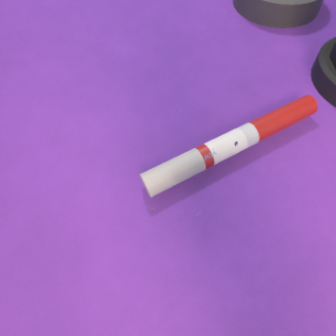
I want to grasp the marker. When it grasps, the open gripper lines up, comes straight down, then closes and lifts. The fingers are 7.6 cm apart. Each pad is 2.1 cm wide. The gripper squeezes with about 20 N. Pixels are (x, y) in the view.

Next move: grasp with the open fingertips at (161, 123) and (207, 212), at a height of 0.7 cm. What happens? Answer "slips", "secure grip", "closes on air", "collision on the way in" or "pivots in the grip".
secure grip
